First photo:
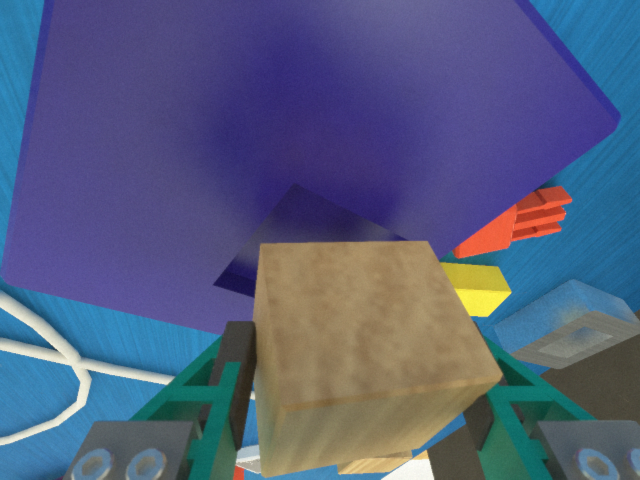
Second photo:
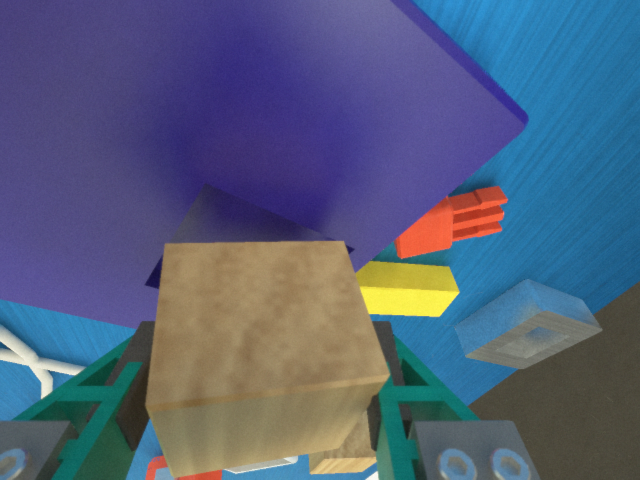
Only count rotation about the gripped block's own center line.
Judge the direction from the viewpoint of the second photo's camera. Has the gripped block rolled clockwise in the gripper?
Yes
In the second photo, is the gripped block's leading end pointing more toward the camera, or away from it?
Away
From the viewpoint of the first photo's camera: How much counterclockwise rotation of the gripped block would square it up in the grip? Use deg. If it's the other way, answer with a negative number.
+11
